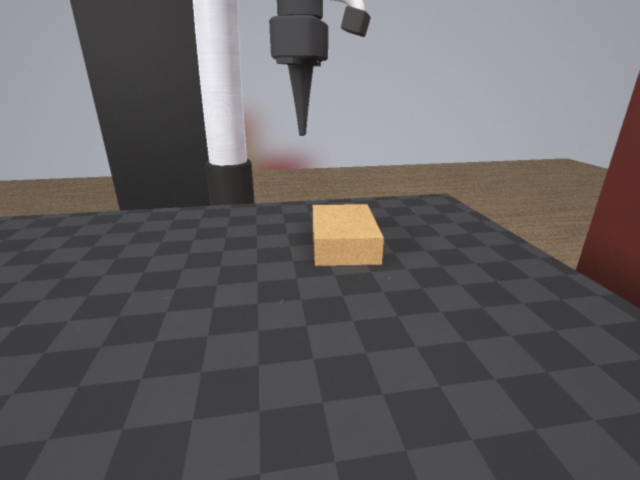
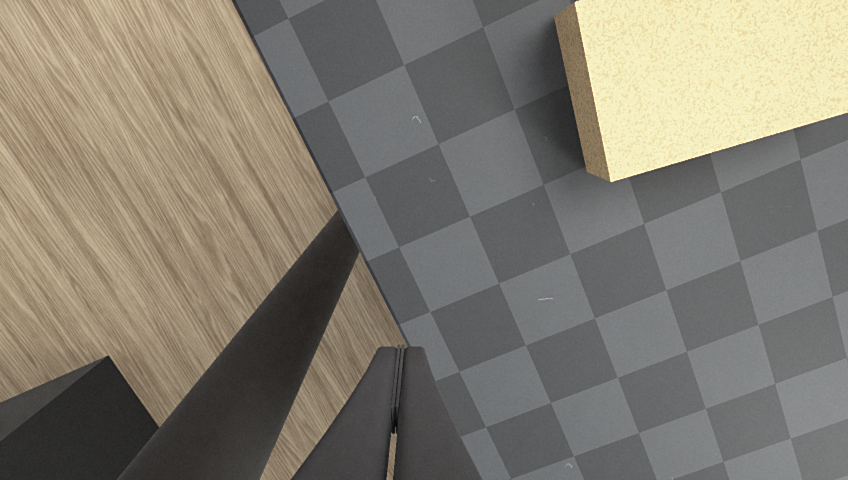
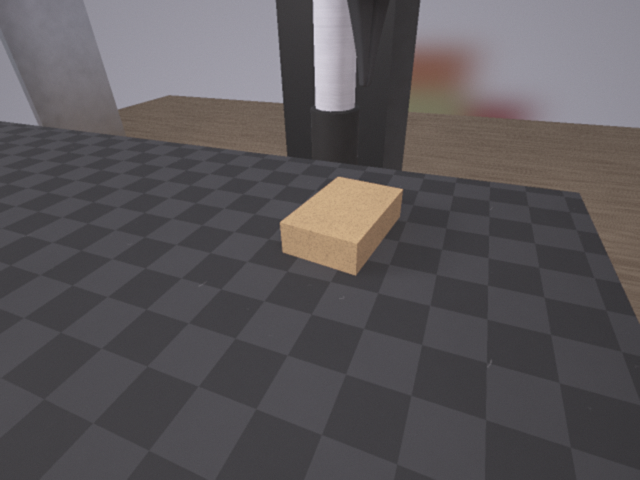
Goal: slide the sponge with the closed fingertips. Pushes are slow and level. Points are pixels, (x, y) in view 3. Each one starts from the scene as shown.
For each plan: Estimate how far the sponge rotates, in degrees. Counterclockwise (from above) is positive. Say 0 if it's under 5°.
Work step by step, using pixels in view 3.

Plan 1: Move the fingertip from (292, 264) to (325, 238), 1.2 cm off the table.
Center of mass: (345, 219)
Looking along the push, its line passes 0.1 cm right of the center of mass.
That leaves almost no lever to turn it.
Answer: 0

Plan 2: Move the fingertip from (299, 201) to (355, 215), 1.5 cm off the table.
Center of mass: (345, 219)
Looking along the push, its line passes 1.0 cm left of the center of mass.
Pushing on the left turns it clockwise.
Answer: -24

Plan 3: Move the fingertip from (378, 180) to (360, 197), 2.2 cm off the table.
Center of mass: (345, 219)
The line of the push goes through the center of mass.
That leaves almost no lever to turn it.
Answer: 0
